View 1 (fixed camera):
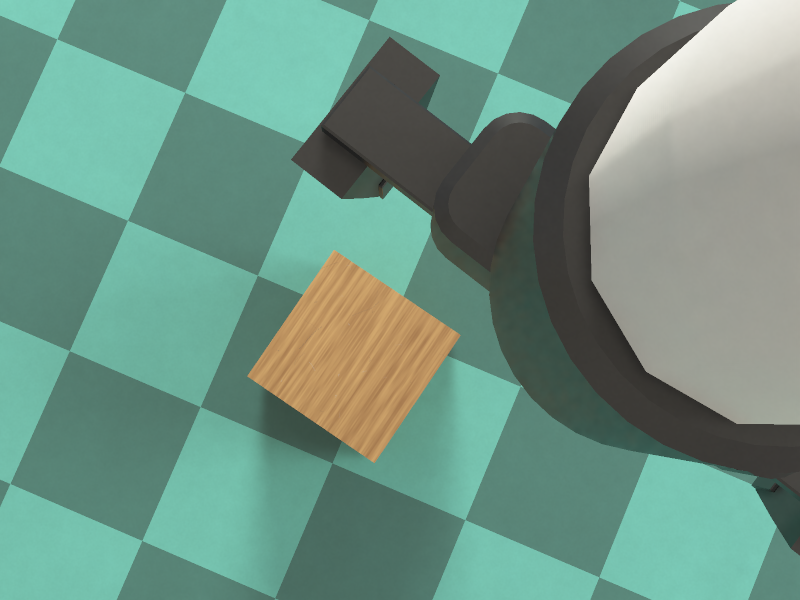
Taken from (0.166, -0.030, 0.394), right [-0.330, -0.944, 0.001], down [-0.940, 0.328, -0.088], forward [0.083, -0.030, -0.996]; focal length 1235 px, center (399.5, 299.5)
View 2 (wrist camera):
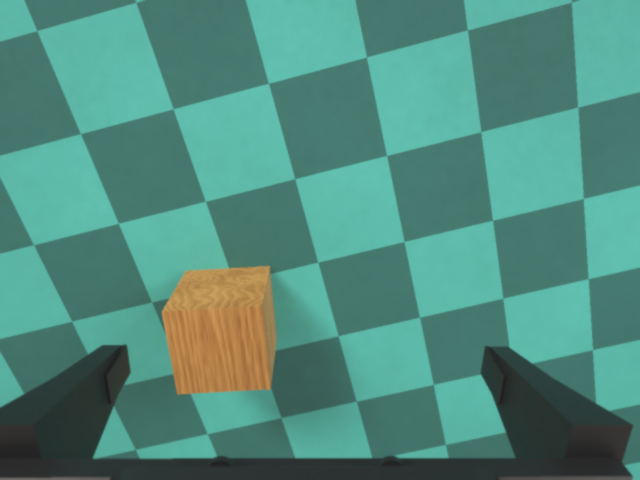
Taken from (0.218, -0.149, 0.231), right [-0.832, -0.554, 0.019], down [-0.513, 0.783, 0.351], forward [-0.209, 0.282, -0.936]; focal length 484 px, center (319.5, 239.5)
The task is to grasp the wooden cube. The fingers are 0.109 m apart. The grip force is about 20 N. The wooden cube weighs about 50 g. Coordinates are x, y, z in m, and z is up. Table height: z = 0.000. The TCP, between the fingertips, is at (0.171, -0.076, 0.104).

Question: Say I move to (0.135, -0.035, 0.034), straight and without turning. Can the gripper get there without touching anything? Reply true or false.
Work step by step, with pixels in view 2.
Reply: Path of the gripper's tip: (307, 359) to (324, 370)
Height above the table: 0.104 m to 0.034 m
After 0.078 m, a finger hits the wooden cube at (203, 361).
Answer: false
